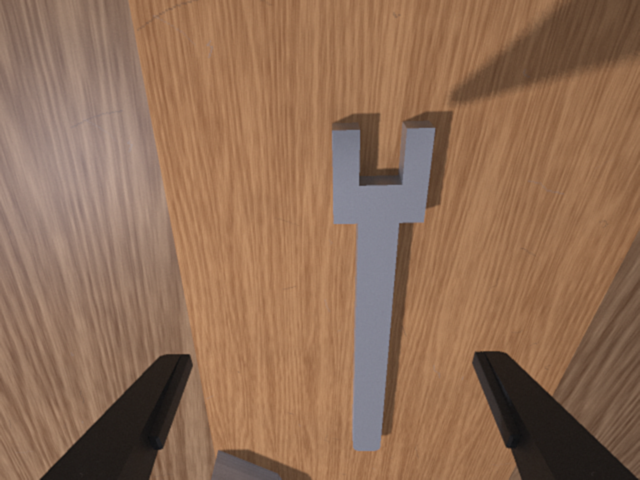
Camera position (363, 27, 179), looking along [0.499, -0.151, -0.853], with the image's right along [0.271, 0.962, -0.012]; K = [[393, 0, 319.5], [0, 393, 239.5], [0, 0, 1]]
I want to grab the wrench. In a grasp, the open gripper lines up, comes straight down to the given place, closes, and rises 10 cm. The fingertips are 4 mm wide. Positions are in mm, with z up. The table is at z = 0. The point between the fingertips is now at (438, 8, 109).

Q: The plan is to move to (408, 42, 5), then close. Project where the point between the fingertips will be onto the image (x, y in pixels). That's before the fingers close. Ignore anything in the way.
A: (386, 107)

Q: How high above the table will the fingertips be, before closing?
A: 5 mm

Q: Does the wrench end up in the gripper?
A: No

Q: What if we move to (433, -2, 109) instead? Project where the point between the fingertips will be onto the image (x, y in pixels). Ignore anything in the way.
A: (285, 351)

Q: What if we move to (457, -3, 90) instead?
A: (312, 356)

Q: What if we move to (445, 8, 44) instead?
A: (333, 242)

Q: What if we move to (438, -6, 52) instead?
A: (292, 248)
